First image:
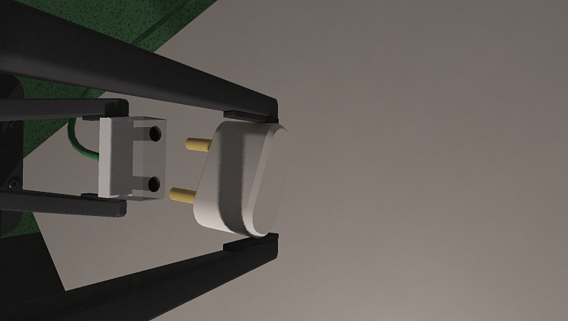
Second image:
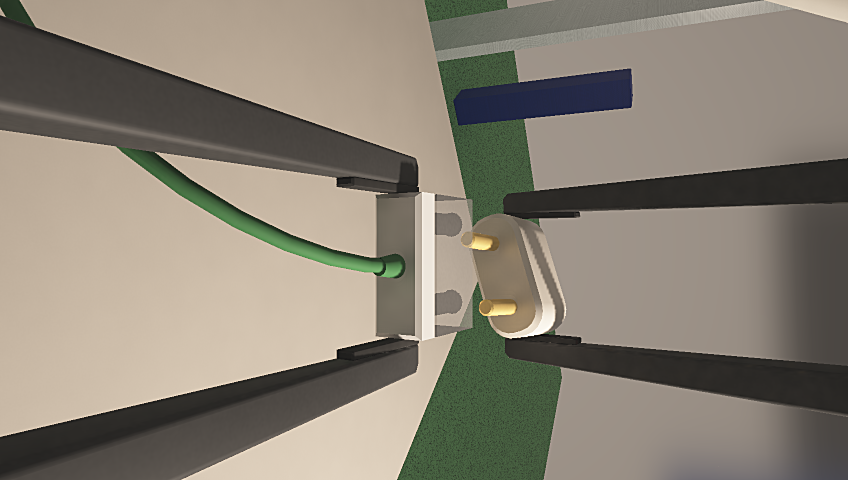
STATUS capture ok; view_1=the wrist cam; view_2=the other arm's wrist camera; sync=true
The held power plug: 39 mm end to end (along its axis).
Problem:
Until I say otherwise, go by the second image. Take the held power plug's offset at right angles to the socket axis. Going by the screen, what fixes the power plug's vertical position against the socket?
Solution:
Bring it higher
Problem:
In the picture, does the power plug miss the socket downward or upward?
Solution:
It misses downward in the picture.
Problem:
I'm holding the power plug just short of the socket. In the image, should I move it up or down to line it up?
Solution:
up
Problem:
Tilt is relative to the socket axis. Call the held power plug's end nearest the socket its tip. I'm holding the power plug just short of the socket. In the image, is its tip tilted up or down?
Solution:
Up
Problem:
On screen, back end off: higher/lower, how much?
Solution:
Lower, 4.1°
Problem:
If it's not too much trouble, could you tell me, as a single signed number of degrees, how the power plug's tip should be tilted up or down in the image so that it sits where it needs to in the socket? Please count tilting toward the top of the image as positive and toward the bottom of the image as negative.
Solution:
-4.1°
